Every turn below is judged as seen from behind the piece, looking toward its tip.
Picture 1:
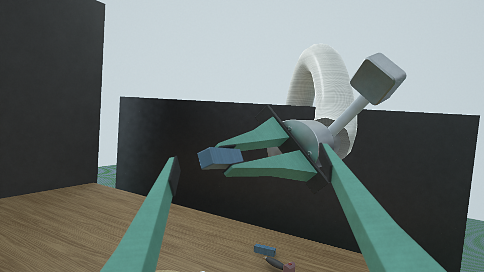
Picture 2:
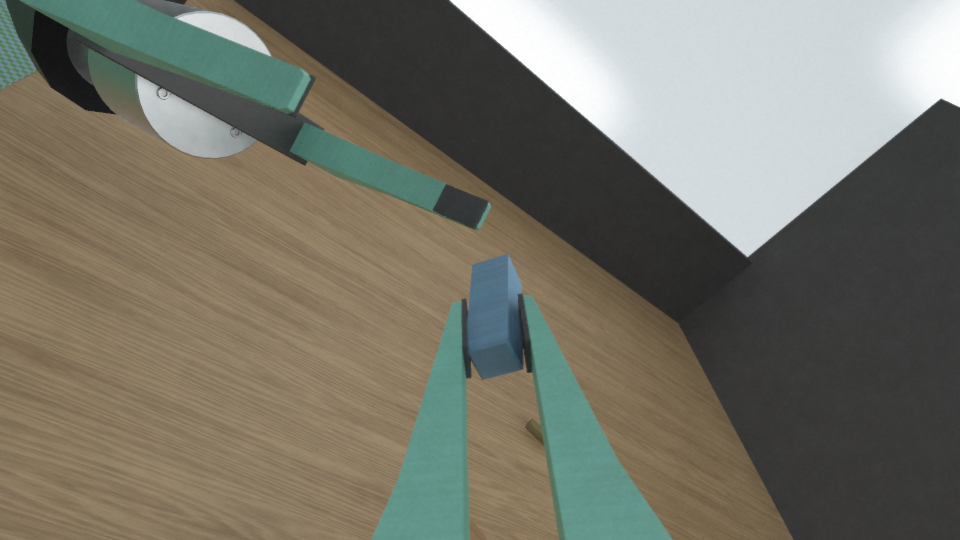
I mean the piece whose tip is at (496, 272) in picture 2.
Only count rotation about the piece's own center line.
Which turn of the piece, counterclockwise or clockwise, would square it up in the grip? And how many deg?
Clockwise, 17 degrees
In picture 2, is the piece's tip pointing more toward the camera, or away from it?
Away
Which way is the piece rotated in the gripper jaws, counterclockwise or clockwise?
Counterclockwise
